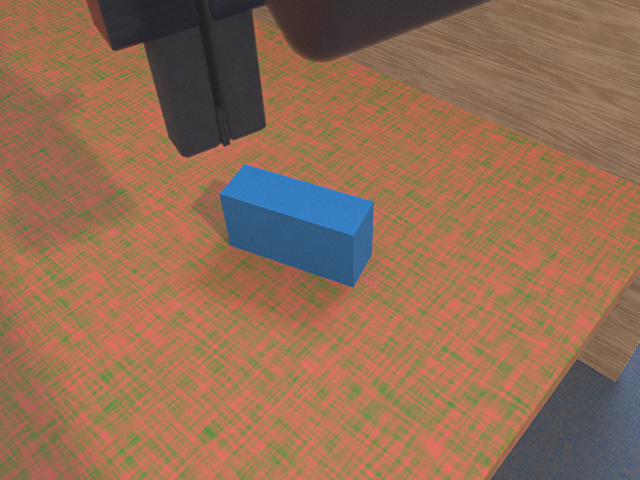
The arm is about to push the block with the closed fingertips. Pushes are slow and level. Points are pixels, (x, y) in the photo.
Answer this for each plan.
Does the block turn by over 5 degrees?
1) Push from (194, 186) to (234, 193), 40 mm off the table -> No.
